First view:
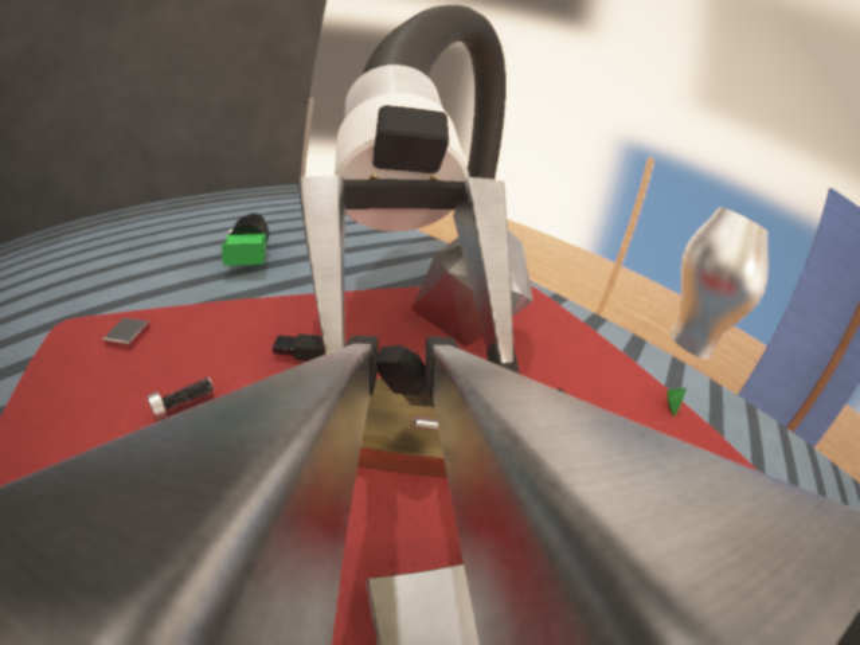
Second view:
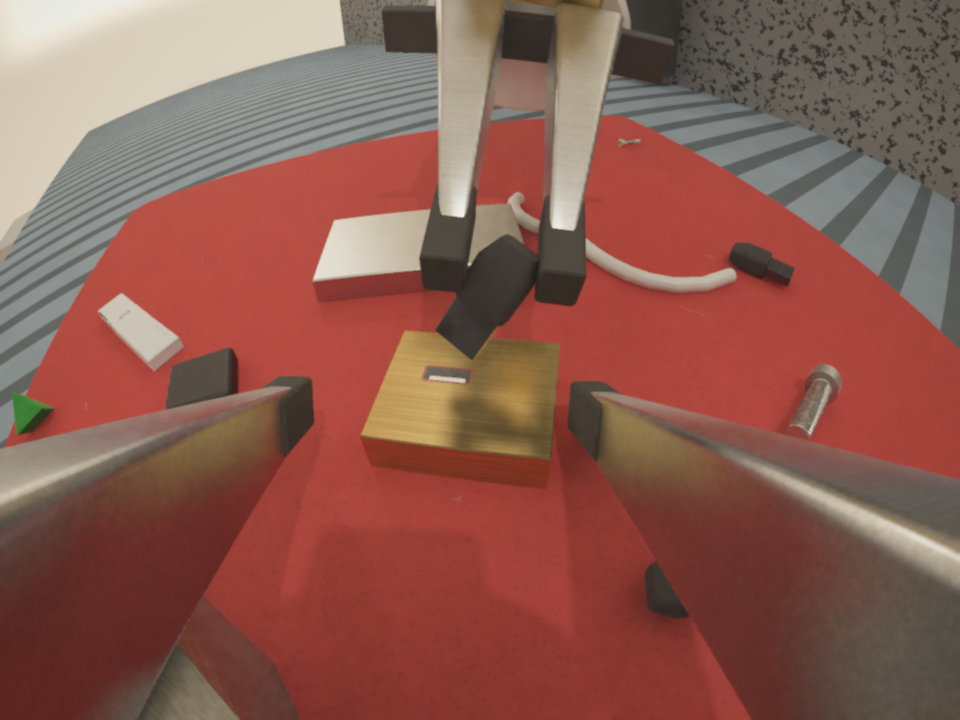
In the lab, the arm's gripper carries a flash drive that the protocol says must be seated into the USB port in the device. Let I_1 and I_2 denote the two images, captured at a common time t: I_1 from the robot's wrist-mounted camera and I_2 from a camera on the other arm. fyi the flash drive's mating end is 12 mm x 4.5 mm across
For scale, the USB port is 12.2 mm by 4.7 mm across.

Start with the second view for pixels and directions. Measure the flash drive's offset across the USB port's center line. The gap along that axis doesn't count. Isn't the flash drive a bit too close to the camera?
Yes
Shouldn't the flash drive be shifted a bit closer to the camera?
No
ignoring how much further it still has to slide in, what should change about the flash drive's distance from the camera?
make it farther
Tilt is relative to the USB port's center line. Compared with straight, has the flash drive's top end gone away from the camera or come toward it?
Away
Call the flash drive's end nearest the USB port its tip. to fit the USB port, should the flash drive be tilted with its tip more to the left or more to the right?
right
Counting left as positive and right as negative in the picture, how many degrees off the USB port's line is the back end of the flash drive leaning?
-34°
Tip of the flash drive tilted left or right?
Left
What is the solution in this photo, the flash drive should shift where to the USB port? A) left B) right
A
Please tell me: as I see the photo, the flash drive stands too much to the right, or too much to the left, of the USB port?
Too much to the right
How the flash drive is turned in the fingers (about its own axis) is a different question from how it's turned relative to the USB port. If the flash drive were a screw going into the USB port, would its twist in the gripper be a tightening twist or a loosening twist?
It would be a tightening twist of 20 degrees.
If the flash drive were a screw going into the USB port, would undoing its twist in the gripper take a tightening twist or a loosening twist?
It would take a loosening twist of 20 degrees.
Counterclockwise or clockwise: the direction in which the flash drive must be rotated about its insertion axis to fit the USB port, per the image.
counterclockwise
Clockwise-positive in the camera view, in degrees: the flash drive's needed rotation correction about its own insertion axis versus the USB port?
-18°
